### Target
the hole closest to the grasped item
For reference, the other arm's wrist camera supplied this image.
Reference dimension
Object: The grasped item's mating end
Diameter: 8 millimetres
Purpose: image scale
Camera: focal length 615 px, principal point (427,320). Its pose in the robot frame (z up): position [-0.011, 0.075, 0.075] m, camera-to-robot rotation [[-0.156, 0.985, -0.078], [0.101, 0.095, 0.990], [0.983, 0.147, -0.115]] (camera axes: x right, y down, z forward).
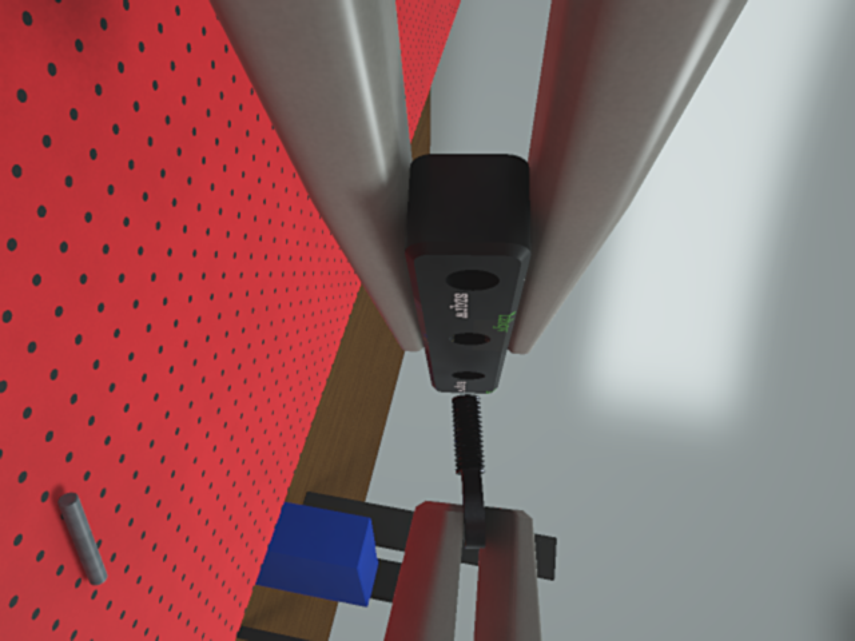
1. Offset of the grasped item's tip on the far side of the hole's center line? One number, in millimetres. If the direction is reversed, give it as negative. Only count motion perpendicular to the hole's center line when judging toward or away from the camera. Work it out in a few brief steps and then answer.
Tip at (465,398), hole at (468,375)
Gap along the axis ≈ 5.3 mm
Pushed straight in, it lands at (466,378)
Its miss has a component of 3.1 px farther from the camera
Scale that way ≈ 0.9 px/mm
Offset = 3.1 / 0.9 = 3.4 mm
Final answer: +3.4
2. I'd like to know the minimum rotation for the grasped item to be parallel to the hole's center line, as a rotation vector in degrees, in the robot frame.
[1, 5, 4]
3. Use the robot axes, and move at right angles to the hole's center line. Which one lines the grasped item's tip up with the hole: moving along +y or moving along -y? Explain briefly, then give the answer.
Move right ≈ 0.6 mm, along [-0.13, 0.04, 0.99]
Move farther from the camera ≈ -3.4 mm, along [0.24, 0.97, 0.00]
y: 0.6 × 0.04 + -3.4 × 0.97 = -3.3 mm
Final answer: -y
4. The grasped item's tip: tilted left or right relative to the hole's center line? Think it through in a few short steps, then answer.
Tip at (465,398)
30 mm back along its center line: (473,515)
If it were straight, that would be at (463,515)
The difference has a component of 9.7 px right
At about 4.02 px/mm, that's 9.7 / 4.02 = 2.4 mm
Its rear end leans asin(2.4 / 30) = 5° that way, so its tip points left
Final answer: left
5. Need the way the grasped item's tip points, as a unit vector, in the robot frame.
[-0.93, 0.30, -0.22]
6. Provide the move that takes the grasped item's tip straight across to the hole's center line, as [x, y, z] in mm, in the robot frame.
[-0.9, -3.3, 0.6]
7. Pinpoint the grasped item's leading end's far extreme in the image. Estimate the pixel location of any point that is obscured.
(465,402)
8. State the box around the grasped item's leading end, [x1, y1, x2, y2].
[451, 393, 480, 402]
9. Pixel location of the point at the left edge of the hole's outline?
(451,375)
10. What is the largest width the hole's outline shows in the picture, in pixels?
34 px
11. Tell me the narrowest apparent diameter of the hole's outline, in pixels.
8 px
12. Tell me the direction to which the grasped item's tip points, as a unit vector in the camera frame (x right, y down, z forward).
[-0.04, -0.92, 0.40]
